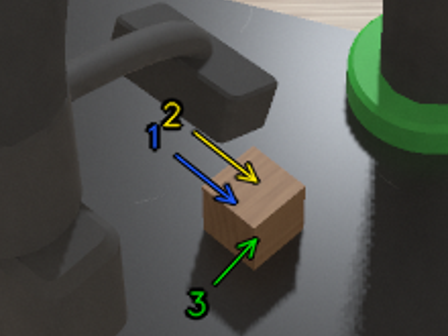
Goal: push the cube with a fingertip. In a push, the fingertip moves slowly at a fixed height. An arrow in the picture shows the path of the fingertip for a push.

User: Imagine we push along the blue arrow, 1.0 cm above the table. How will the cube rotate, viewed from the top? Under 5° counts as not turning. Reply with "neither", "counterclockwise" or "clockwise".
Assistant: neither

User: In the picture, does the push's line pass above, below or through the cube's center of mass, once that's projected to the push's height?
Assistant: Through it

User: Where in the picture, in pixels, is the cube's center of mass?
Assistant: (253, 207)

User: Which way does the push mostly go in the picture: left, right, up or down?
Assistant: right
